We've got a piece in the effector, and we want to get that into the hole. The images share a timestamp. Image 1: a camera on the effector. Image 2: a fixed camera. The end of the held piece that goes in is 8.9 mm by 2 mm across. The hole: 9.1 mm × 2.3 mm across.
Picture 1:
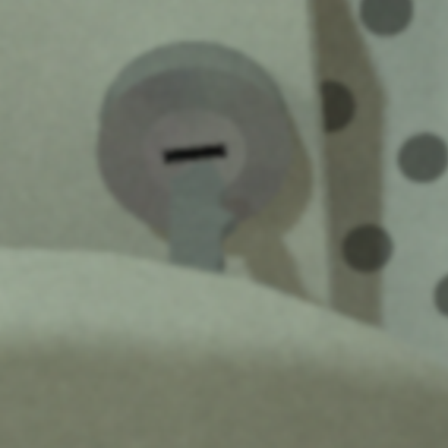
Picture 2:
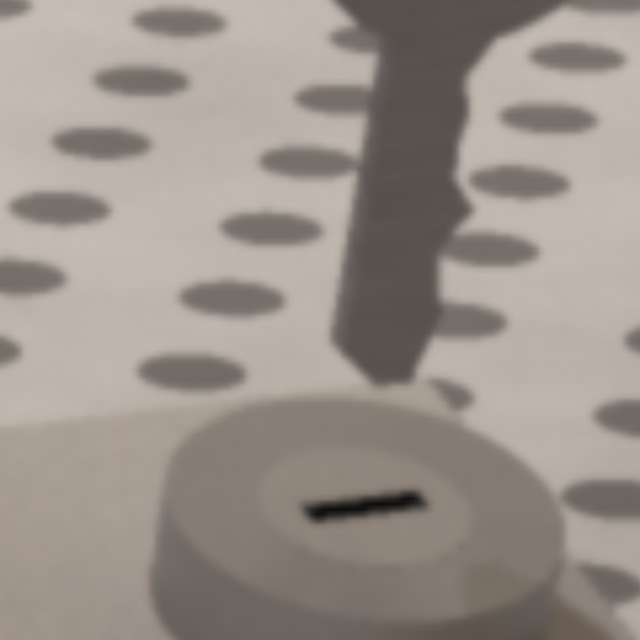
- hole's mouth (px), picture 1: (194, 153)
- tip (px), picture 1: (203, 169)
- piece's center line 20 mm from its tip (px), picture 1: (206, 254)
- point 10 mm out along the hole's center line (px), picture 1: (195, 190)
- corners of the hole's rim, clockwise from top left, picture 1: (162, 150), (225, 143), (227, 156), (164, 163)
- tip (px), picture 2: (387, 376)
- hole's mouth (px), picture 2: (365, 506)
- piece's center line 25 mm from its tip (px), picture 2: (441, 64)
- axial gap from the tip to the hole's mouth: 8.9 mm
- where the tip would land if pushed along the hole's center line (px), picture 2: (368, 484)
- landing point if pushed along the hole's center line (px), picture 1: (202, 137)
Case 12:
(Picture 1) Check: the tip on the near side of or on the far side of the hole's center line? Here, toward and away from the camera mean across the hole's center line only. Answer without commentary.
near side
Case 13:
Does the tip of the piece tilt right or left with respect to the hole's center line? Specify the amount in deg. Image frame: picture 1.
0°
